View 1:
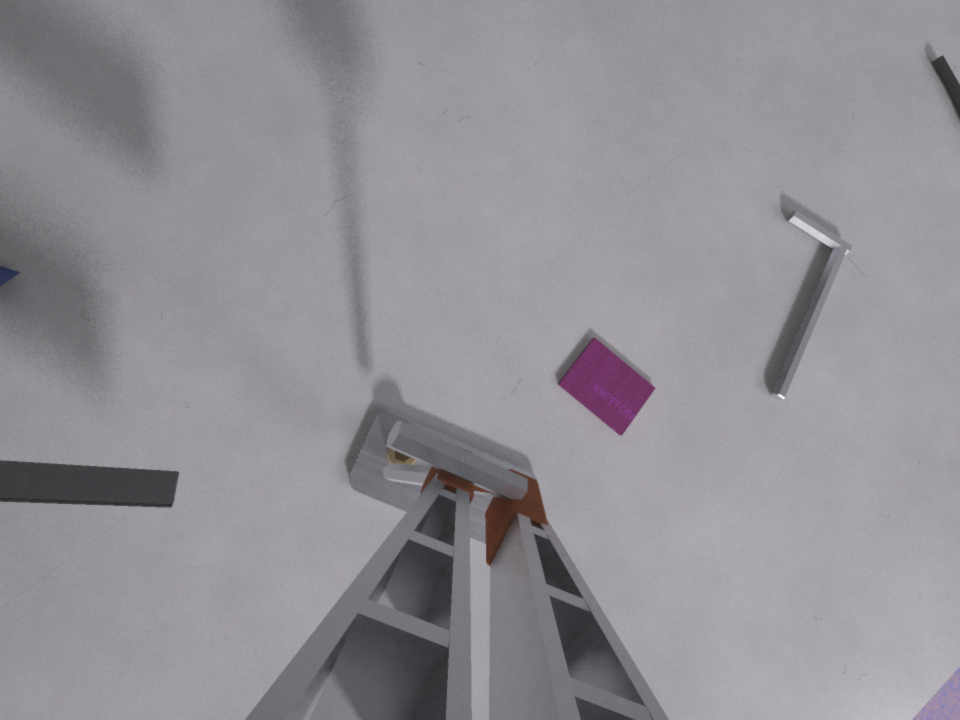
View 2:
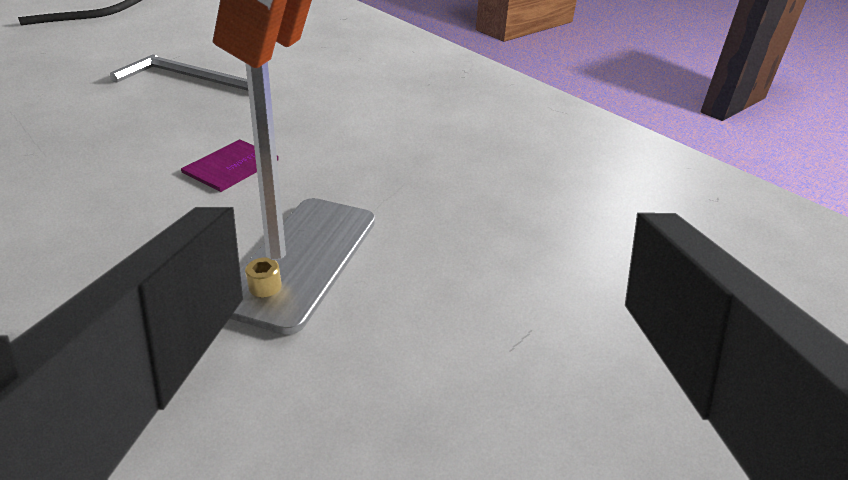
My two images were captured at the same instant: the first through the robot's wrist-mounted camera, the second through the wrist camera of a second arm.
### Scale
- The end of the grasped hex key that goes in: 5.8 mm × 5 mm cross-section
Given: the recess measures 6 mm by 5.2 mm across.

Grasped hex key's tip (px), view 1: (390, 471)
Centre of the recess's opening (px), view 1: (402, 453)
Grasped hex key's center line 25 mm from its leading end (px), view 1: (418, 475)
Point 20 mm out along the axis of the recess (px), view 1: (403, 455)
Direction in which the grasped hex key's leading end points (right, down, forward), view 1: [-0.46, 0.15, 0.87]
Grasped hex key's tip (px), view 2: (276, 256)
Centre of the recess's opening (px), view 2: (261, 267)
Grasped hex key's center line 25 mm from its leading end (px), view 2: (268, 175)
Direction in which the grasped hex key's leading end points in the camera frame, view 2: [0.01, 0.94, 0.34]
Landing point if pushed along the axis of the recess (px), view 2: (279, 275)
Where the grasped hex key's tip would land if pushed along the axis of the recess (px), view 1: (390, 470)
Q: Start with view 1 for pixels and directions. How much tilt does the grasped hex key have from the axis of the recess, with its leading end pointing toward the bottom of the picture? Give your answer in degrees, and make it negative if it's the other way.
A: 1
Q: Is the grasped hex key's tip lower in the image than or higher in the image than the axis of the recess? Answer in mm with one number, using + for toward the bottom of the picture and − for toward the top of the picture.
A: 5.8
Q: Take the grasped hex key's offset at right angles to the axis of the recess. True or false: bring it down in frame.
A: False
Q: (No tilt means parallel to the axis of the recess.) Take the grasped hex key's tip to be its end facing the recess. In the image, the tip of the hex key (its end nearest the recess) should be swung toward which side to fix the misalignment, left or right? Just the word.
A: right
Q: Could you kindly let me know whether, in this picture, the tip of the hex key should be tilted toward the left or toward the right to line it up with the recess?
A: The tip should be tilted toward the right.
